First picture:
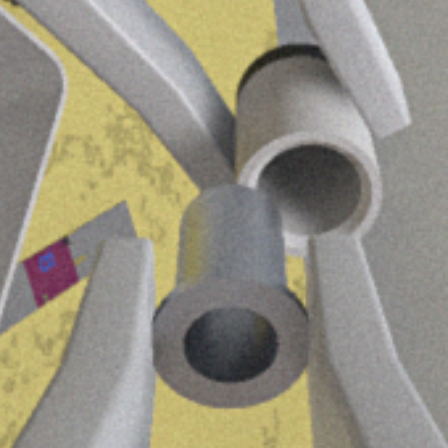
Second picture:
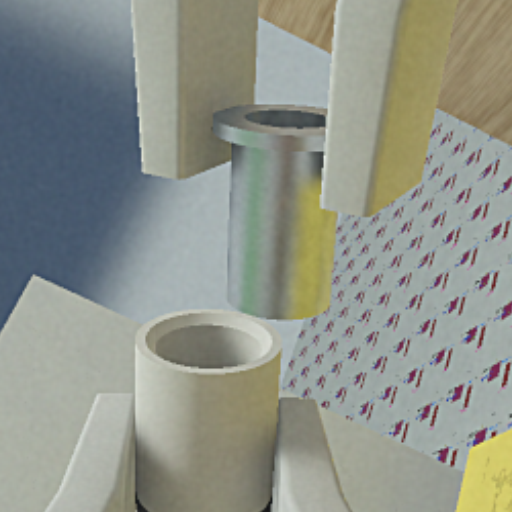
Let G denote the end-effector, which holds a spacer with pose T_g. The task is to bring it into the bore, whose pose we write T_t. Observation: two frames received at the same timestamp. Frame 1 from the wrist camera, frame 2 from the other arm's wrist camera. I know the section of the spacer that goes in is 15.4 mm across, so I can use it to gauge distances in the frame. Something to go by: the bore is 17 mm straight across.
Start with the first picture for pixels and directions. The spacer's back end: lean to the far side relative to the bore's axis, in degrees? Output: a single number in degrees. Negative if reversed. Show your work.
Tip at (231, 228)
20 mm back along its center line: (231, 312)
If it were straight, that would be at (231, 312)
The difference has a component of 0.0 px to the far side
At about 6.13 px/mm, that's 0.0 / 6.13 = 0.0 mm
Its back end leans asin(0.0 / 20) = 0° that way
Answer: 0
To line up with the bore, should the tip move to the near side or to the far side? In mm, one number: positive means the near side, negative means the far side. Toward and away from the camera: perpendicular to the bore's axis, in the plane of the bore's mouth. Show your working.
The first picture: tip at (231, 228), bore at (309, 196)
The second picture: tip at (278, 298), bore at (208, 338)
Let g be the gap along the axis, d the offset away from the first picture's camera, and s the offset to the right in the first picture
s ≈ -12.2 mm
In the first picture it looks 3.5 mm out along the axis: 0.53 g + 0.85 d + 0.05 s = 3.5
In the second picture it looks 6.2 mm out along the axis: 0.9 g + 0.39 d + 0.2 s = 6.2
Solving: g = 10.3 mm, d = -1.6 mm
Answer: -1.6
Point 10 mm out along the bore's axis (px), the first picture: (313, 231)
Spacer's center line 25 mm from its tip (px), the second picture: (288, 130)
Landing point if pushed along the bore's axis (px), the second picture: (274, 360)
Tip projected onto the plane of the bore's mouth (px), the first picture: (231, 192)
